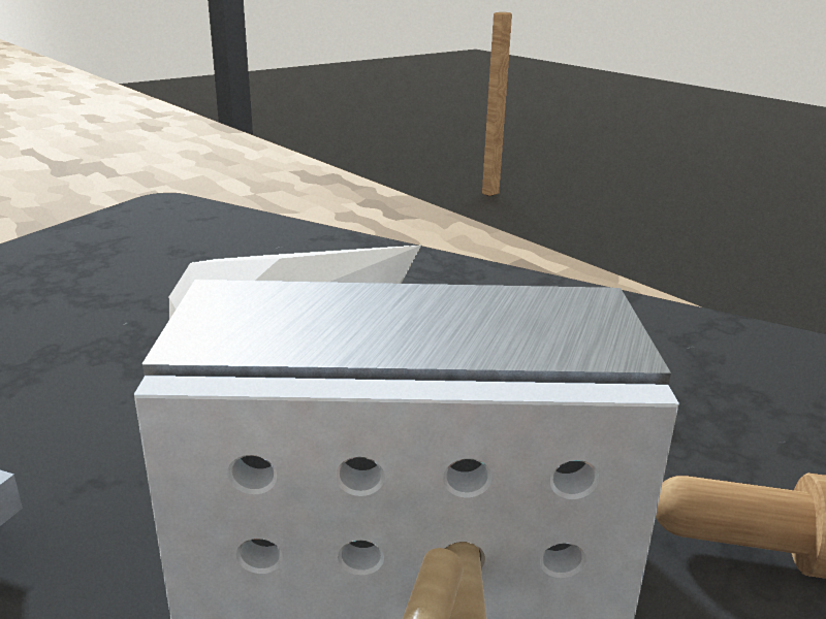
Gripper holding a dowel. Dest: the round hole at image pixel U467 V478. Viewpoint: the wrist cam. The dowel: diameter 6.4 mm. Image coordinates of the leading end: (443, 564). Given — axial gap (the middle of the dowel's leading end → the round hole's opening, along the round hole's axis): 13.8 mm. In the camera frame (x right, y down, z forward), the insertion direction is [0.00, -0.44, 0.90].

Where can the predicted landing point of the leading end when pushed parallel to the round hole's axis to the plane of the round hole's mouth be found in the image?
(440, 505)
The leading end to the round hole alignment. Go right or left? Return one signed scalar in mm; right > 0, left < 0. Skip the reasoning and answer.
5.0
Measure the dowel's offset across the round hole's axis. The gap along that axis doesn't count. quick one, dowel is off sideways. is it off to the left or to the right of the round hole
to the left
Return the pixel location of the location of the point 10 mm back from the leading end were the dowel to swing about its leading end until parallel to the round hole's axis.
(446, 615)
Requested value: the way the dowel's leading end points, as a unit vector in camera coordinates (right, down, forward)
[0.26, -0.41, 0.88]
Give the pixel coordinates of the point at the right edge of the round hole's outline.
(488, 476)
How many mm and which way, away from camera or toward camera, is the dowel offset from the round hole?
5.3 mm away from the camera.
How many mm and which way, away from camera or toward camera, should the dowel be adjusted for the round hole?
5.3 mm toward the camera.
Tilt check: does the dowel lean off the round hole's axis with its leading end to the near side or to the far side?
far side
